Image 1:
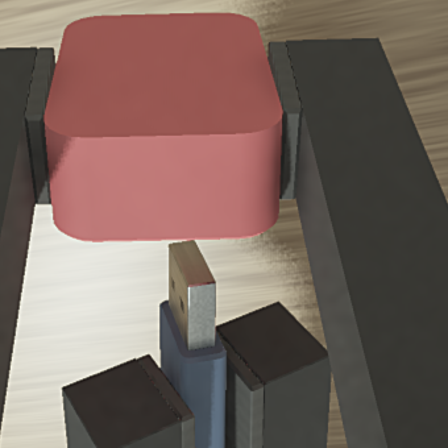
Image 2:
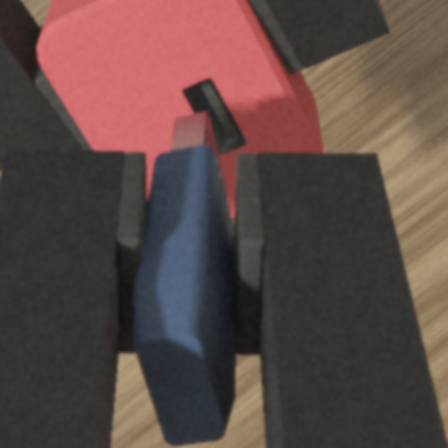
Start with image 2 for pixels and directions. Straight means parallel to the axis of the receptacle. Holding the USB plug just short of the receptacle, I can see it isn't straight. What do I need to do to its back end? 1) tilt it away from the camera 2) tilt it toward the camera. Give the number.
1

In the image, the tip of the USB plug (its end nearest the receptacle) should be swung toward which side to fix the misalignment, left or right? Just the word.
left

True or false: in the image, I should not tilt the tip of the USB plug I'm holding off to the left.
False

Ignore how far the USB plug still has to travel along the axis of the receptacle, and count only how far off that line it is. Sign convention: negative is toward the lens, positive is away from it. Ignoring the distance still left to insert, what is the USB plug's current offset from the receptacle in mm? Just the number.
-3.9

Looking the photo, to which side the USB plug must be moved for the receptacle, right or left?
Right

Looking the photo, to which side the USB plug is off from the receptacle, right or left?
Left

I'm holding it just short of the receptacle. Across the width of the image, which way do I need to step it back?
To the right.

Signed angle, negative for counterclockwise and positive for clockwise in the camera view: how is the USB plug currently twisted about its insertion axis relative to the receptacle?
13.2°

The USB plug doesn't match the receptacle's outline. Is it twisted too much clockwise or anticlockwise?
clockwise

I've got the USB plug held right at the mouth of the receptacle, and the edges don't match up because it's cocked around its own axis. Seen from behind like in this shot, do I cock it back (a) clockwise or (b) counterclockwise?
b

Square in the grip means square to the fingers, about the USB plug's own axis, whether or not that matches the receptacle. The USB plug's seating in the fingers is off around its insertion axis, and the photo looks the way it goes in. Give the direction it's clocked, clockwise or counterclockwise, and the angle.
counterclockwise, 14.1°
